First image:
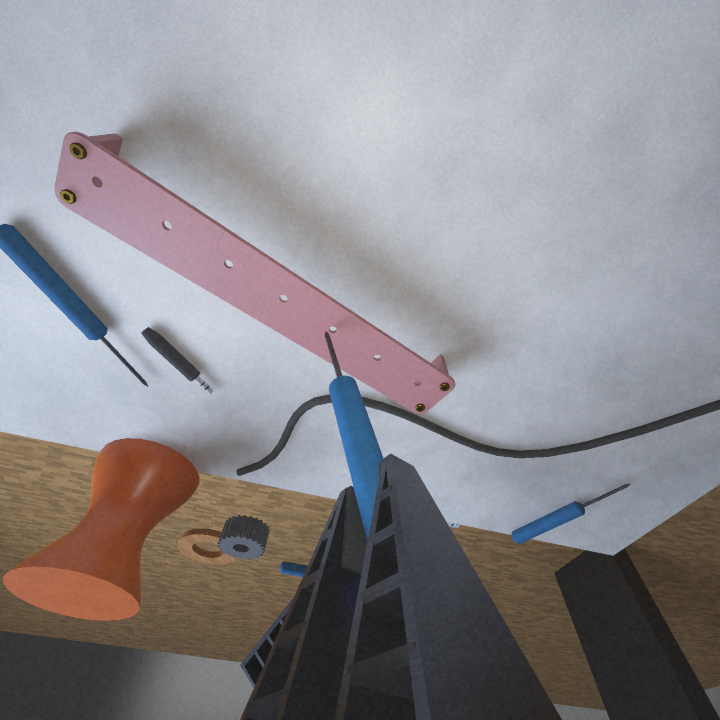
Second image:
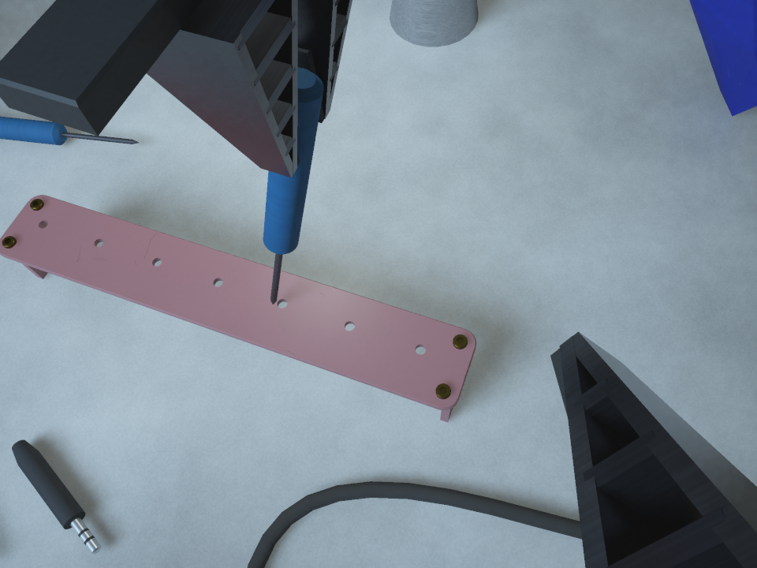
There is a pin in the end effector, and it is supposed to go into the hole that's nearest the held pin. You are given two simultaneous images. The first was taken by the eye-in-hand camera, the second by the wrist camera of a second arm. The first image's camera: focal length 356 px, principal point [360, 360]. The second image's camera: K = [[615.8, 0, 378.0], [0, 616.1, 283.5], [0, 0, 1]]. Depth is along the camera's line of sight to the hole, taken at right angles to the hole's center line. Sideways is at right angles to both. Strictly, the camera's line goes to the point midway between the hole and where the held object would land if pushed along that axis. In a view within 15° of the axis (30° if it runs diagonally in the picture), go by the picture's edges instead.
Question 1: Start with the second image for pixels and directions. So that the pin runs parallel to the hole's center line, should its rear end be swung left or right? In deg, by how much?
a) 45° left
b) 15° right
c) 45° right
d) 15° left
d
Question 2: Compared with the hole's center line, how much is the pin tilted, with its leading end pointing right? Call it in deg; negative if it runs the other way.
-15
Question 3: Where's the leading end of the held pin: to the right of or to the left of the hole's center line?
left
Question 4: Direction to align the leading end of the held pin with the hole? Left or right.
right
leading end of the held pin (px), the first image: [325, 331]
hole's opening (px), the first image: [332, 329]
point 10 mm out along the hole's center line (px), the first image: [330, 341]
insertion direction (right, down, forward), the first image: [0.04, -0.58, 0.81]
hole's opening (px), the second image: [282, 303]
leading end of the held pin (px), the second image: [273, 304]
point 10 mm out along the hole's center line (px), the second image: [276, 291]
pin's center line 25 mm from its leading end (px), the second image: [277, 266]
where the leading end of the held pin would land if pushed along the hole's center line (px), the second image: [273, 305]
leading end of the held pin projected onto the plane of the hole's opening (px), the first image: [326, 329]
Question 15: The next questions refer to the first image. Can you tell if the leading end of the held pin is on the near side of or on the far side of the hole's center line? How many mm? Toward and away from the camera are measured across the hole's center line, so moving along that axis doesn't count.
1 mm to the far side
